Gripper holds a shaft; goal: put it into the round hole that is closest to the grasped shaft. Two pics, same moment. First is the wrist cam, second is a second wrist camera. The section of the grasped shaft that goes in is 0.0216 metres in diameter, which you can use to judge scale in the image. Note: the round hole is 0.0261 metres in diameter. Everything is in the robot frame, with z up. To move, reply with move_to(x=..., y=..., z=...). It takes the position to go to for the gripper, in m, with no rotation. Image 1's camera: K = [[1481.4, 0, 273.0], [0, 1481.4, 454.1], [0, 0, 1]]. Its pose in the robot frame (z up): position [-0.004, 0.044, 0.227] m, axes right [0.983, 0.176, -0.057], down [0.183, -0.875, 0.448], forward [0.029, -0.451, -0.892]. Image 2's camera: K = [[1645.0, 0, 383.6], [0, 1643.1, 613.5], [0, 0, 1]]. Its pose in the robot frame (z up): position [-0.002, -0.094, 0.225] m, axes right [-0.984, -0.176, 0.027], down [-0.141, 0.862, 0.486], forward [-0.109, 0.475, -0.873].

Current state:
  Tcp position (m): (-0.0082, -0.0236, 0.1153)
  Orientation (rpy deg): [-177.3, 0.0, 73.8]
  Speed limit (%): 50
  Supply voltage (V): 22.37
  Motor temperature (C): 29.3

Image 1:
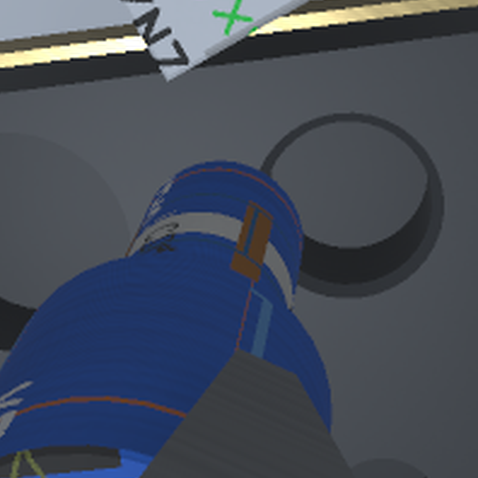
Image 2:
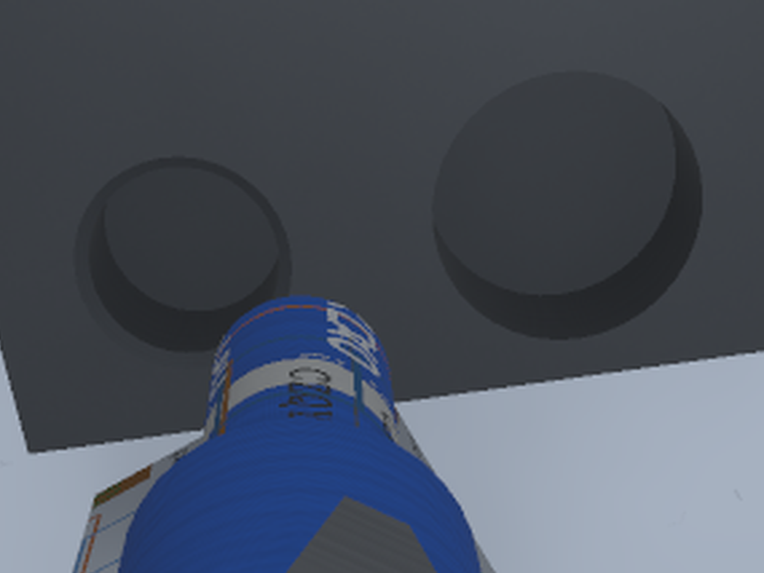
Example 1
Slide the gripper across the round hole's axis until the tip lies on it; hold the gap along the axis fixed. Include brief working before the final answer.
Now at (-0.0082, -0.0236, 0.1153)
Move by (0.0170, -0.0020, 0.0000)
x: -0.0082 + 0.0170 = 0.0088
y: -0.0236 - 0.0020 = -0.0256
z: 0.1153 + 0.0000 = 0.1153
Answer: move_to(x=0.0088, y=-0.0256, z=0.1153)
